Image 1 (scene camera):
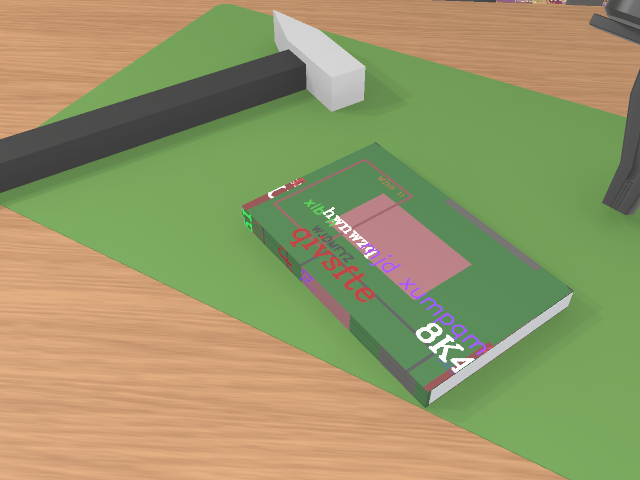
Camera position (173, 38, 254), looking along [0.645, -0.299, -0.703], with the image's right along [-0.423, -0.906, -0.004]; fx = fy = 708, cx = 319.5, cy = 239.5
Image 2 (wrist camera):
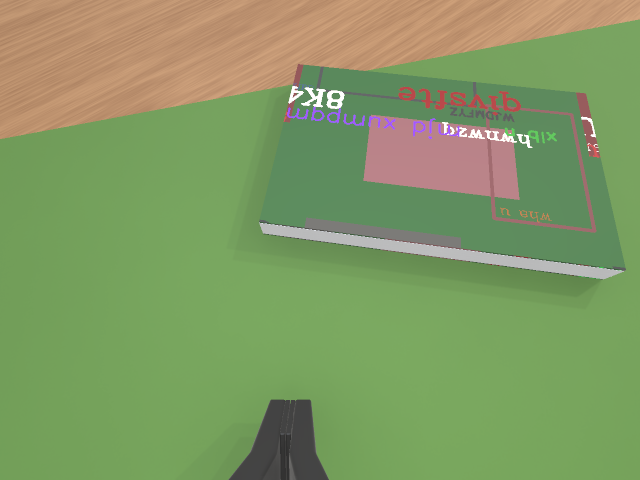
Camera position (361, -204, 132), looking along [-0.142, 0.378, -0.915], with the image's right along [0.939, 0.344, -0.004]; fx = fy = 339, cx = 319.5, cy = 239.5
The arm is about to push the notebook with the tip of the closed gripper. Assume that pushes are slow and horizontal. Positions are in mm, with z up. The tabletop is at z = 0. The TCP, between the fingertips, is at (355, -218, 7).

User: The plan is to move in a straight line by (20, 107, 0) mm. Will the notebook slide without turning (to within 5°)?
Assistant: Yes

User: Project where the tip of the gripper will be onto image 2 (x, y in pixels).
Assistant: (425, 182)
